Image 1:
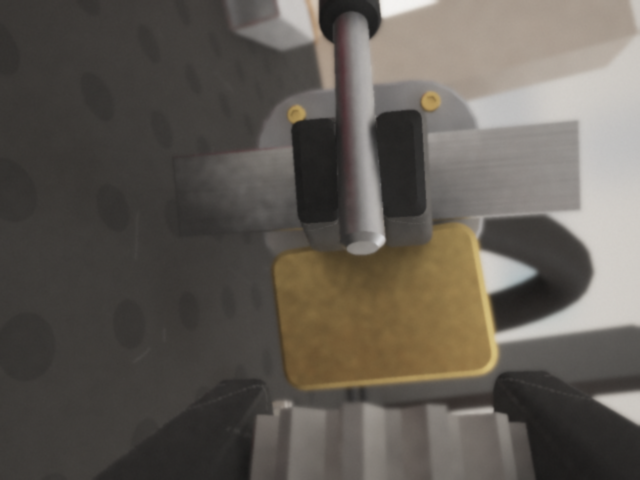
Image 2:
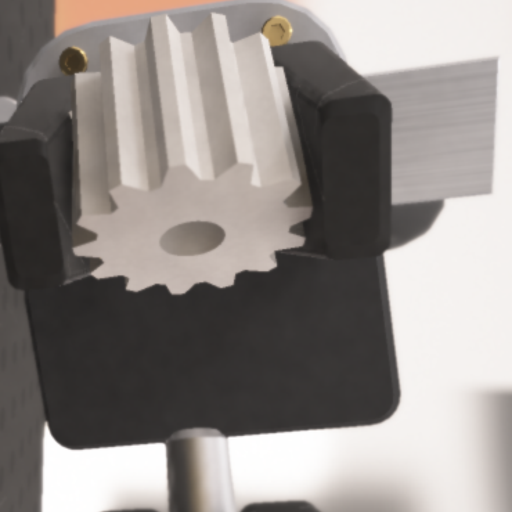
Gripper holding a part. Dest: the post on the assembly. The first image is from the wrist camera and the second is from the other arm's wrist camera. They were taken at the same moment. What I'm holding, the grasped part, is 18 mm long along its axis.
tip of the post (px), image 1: [362, 248]
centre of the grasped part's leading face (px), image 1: [384, 427]
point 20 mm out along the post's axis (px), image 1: [372, 428]
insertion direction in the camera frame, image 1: [-0.01, -0.90, 0.44]
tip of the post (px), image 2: [195, 432]
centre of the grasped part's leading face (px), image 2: [192, 239]
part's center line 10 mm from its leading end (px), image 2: [181, 160]
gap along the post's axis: 20.0 mm
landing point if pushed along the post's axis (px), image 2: [209, 437]
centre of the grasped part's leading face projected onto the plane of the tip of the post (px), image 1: [371, 236]
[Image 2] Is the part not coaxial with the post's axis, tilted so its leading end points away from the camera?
no
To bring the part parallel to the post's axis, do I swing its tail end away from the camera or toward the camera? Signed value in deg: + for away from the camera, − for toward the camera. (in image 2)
-4.1
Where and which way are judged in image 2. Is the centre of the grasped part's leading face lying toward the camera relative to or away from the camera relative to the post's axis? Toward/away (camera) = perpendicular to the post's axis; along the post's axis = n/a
away
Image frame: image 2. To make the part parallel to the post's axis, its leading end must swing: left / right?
left
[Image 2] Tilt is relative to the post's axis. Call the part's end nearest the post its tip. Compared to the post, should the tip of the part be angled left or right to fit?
Left.
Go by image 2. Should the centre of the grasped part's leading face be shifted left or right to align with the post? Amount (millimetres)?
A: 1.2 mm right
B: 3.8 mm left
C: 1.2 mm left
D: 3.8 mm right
C
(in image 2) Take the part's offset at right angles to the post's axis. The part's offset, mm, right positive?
1.2 mm
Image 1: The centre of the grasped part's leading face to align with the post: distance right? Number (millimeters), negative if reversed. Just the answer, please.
-1.2
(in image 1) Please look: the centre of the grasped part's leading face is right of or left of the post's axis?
right
